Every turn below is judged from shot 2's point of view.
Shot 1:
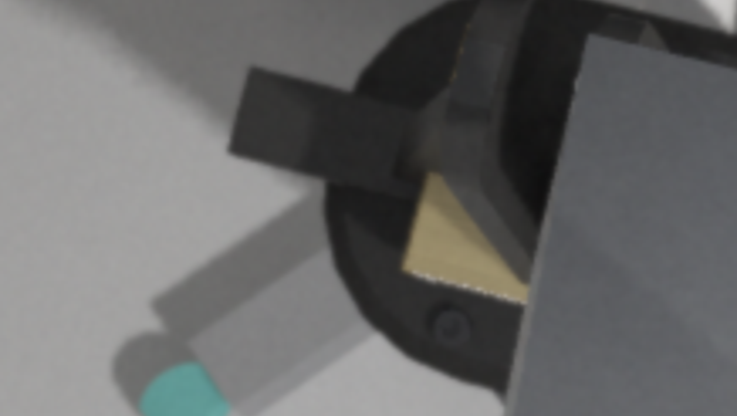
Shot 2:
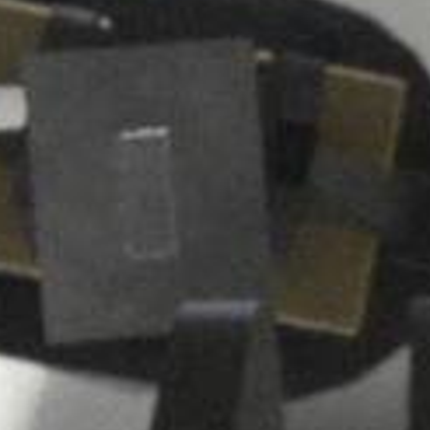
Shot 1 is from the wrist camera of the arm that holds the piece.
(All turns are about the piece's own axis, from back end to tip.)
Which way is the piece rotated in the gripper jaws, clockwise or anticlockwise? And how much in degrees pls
Anticlockwise, 16°
